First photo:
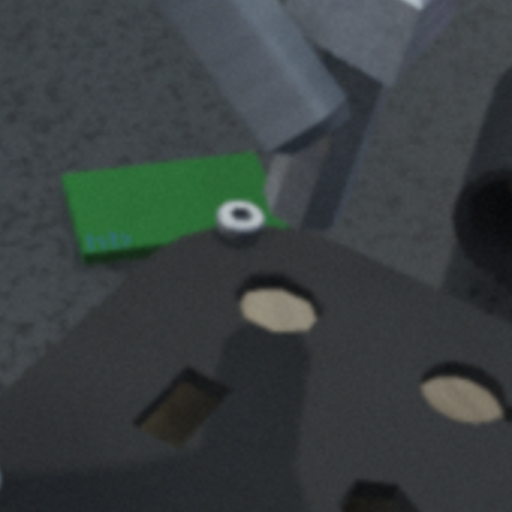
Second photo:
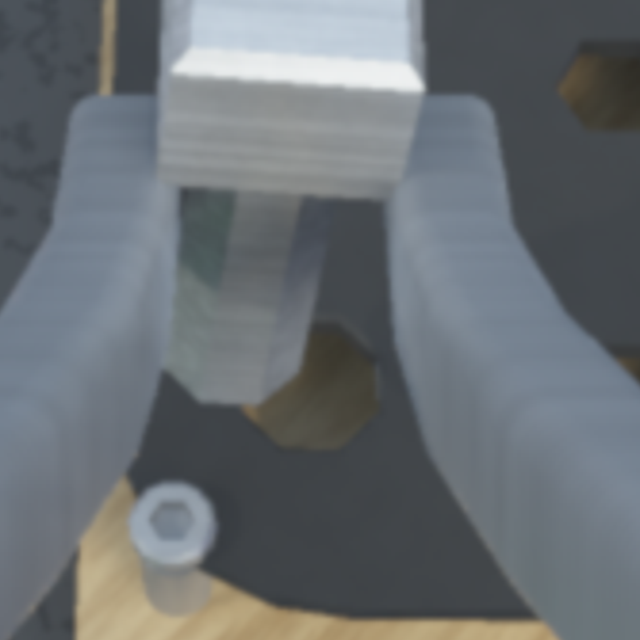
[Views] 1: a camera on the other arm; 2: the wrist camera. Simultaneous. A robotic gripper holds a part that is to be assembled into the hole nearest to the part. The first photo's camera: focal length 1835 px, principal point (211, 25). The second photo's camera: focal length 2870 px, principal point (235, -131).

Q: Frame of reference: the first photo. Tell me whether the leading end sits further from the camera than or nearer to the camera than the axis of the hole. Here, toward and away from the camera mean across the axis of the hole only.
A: Further

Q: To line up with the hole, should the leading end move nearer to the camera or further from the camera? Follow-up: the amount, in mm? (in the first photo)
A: 5.9 mm nearer

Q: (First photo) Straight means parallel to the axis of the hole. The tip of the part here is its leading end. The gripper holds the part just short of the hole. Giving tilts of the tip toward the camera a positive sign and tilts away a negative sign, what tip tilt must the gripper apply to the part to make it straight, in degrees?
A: +9°

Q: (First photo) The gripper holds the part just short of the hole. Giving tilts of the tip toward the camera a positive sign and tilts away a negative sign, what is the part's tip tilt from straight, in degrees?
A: -9°

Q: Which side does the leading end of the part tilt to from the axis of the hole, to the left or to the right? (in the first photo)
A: Left

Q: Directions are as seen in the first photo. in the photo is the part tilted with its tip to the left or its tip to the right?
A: left

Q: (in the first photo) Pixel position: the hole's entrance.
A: (280, 301)

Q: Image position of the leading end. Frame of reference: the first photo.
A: (303, 203)

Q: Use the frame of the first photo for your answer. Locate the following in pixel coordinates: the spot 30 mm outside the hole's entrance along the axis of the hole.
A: (326, 93)

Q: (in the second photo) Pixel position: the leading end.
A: (229, 346)

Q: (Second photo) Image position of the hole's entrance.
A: (311, 382)

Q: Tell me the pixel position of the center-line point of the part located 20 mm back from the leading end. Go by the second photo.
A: (260, 179)

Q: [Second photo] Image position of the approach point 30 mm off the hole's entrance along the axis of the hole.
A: (314, 190)

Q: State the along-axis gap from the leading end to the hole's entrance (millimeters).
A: 10.4

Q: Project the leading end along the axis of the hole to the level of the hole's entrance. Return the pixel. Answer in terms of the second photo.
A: (231, 406)

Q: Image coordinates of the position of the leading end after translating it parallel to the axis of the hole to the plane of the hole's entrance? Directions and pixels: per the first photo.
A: (288, 271)
